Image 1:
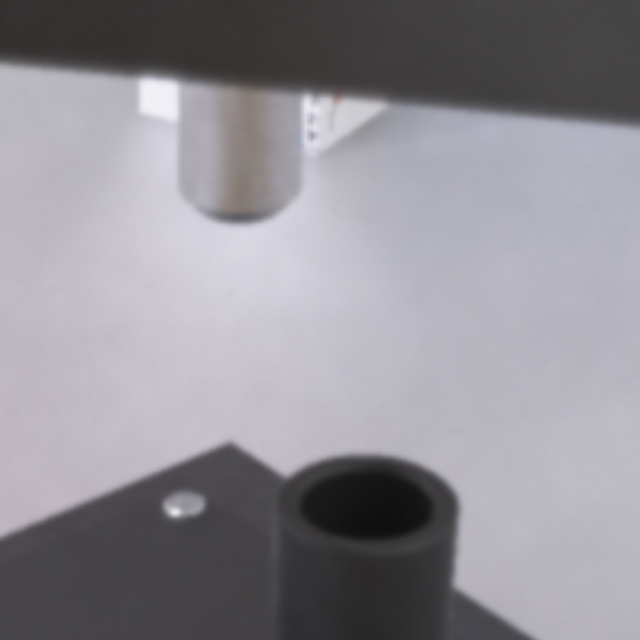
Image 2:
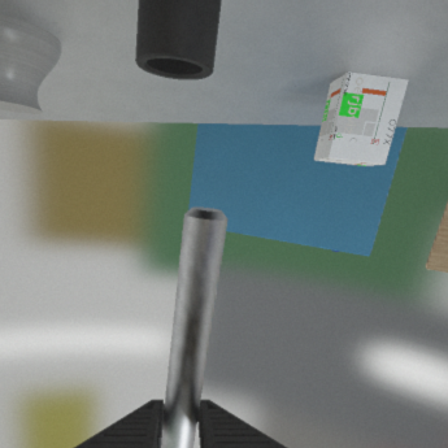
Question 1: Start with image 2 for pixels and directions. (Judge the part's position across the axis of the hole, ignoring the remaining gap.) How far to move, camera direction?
5.5 mm away from the camera.
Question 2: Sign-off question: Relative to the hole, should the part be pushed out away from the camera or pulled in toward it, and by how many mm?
Out away from the camera, 5.5 mm
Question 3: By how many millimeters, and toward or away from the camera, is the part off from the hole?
5.5 mm toward the camera.
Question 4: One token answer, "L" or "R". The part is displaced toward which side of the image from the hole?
R
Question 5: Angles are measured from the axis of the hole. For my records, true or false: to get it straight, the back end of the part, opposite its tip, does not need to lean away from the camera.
True
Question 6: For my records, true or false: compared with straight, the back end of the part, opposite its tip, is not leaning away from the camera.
False
